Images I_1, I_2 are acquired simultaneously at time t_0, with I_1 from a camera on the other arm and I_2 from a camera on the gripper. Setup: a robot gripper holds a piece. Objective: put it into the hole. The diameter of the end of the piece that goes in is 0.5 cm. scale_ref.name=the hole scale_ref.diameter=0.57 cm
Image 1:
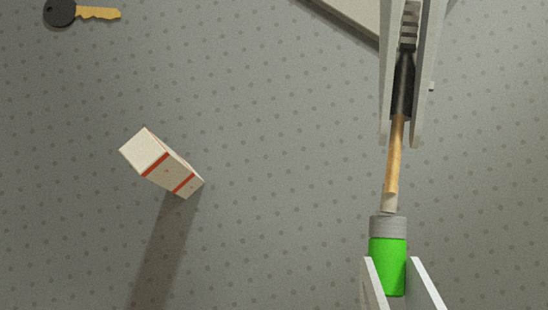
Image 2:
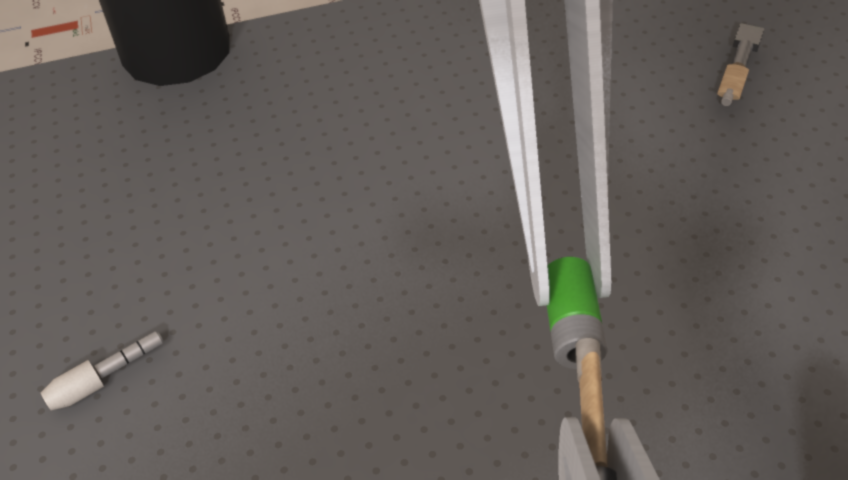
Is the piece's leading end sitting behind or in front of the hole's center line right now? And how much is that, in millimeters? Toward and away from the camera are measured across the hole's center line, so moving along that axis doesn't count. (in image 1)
5.1 mm in front

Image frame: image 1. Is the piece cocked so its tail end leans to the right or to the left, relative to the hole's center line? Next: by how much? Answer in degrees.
5 degrees right

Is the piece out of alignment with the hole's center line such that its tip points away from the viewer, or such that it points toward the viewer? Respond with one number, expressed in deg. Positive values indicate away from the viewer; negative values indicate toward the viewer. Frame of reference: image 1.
-3

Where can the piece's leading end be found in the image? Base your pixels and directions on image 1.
(387, 212)

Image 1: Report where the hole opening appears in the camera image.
(388, 216)

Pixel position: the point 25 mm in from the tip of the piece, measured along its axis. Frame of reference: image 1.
(396, 132)

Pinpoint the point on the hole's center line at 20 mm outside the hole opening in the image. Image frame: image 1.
(390, 152)

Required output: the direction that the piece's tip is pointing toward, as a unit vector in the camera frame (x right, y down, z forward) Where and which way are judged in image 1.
[-0.15, 0.97, -0.19]

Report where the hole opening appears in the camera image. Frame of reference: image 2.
(581, 354)

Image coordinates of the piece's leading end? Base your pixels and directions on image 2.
(587, 344)

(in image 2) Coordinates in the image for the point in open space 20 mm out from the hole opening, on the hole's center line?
(595, 436)

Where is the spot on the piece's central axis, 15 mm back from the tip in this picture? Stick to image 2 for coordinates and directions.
(591, 406)

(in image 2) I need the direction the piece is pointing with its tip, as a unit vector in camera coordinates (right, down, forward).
[0.06, -0.77, 0.64]

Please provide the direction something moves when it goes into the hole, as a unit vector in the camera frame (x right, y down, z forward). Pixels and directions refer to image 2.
[-0.03, -0.74, 0.68]

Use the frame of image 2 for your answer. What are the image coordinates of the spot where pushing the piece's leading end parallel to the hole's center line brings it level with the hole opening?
(586, 340)

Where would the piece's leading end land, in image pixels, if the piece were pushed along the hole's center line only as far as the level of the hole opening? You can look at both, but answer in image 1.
(387, 215)
